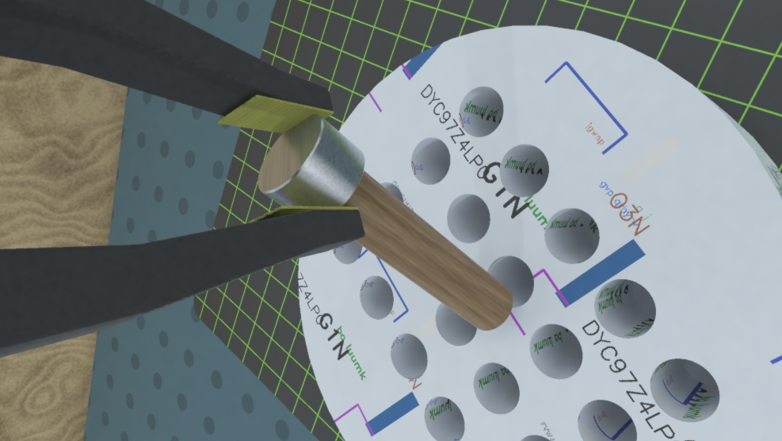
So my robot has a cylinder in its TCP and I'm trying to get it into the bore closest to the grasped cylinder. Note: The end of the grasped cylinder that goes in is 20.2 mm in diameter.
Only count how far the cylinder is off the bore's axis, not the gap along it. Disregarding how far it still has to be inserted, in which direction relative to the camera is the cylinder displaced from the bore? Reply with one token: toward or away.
away
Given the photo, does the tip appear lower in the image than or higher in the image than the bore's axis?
Lower
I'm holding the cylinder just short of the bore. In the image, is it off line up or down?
down
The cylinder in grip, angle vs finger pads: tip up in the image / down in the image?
Down
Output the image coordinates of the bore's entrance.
(509, 281)
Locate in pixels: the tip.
(493, 309)
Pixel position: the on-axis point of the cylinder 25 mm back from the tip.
(457, 281)
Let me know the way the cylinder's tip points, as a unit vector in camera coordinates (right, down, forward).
[0.66, 0.52, 0.55]
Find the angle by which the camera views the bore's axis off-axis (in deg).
27
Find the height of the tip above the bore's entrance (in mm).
7
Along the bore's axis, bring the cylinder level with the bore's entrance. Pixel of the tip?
(501, 306)
